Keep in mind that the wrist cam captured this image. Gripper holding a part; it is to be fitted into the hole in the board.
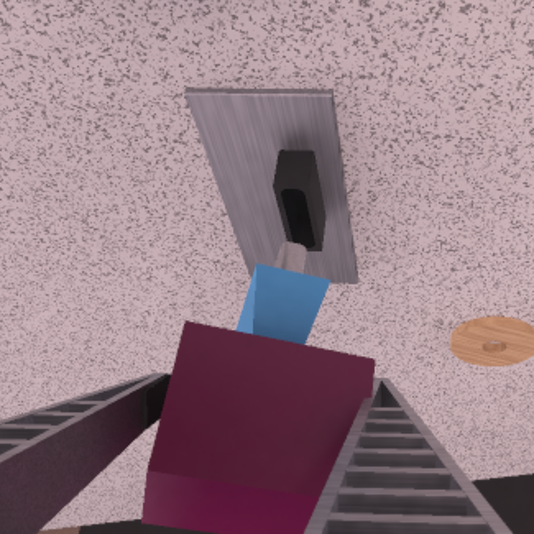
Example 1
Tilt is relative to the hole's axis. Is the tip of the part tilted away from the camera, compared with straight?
No
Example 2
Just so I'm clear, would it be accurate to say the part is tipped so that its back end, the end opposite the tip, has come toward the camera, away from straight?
No
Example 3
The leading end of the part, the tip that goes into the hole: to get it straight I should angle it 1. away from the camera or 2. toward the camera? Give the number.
1
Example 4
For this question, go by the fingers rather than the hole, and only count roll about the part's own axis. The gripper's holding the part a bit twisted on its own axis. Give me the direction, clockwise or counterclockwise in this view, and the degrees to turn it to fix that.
Counterclockwise, 20°
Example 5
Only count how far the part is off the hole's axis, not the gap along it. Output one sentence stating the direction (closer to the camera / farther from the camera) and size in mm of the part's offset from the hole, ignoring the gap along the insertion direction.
The part is 28.6 mm closer to the camera.
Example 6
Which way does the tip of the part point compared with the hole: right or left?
Right
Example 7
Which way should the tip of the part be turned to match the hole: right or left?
Left
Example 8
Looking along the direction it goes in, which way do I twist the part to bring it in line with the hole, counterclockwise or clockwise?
Twist it 20° counterclockwise.
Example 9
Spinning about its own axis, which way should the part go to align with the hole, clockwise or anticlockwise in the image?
It should go anticlockwise.
